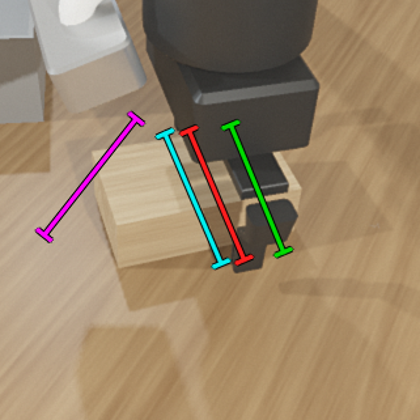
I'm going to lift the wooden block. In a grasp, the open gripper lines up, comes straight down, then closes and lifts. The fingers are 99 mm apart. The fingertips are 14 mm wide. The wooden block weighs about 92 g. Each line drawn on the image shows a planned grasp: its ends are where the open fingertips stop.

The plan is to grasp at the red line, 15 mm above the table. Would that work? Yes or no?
Yes
